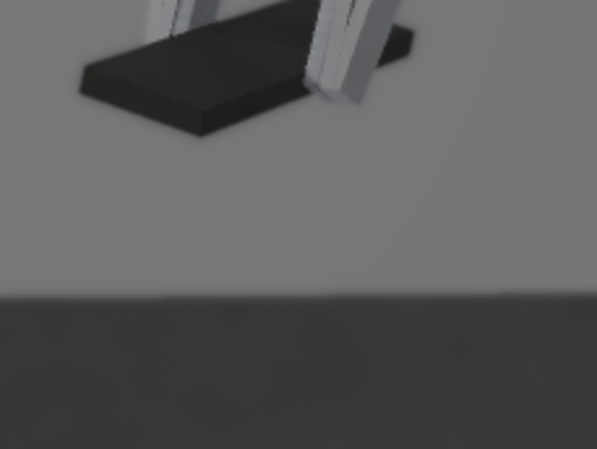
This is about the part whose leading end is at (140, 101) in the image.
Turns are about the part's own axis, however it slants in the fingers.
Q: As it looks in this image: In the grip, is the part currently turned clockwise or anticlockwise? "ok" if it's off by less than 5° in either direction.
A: Clockwise

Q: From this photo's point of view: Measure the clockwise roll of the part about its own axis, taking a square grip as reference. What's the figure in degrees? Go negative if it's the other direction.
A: +12

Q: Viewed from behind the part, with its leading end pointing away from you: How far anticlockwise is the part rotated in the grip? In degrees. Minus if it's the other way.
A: +12
